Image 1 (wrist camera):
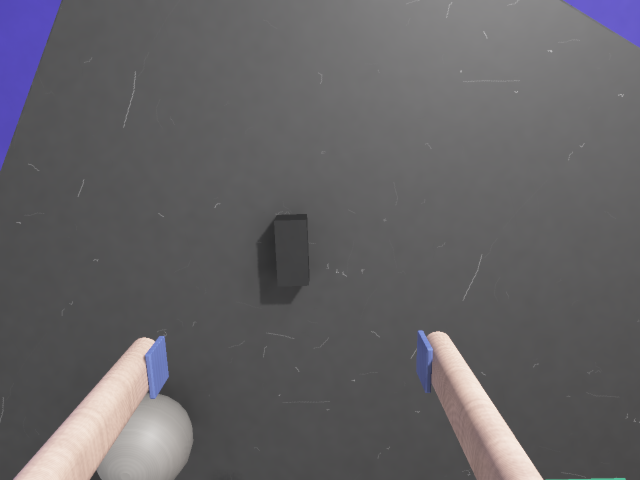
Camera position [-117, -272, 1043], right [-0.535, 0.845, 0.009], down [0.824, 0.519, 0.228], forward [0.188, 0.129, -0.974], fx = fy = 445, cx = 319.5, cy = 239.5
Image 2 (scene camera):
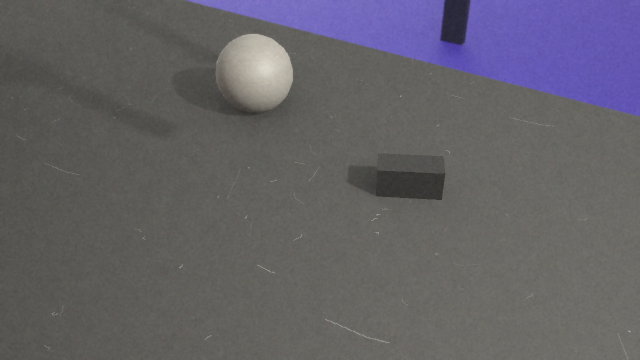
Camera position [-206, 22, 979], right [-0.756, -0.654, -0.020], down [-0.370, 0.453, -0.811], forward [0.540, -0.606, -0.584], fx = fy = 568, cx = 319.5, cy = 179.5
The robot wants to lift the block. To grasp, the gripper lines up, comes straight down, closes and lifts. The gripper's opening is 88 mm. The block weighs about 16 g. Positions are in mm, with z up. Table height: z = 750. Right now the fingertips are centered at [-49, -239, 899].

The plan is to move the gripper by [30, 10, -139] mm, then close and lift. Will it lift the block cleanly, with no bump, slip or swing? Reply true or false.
false
